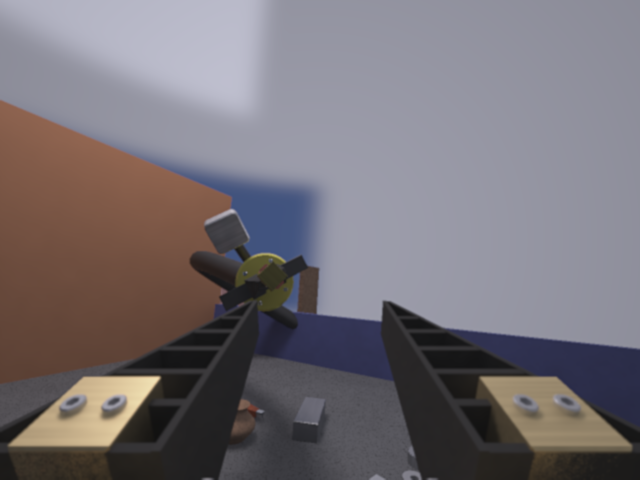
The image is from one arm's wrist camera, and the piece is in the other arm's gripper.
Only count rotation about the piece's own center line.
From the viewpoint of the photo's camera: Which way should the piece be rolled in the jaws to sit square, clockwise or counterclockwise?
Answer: clockwise

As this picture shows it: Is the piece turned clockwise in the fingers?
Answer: no

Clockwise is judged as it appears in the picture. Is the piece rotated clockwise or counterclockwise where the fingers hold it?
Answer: counterclockwise
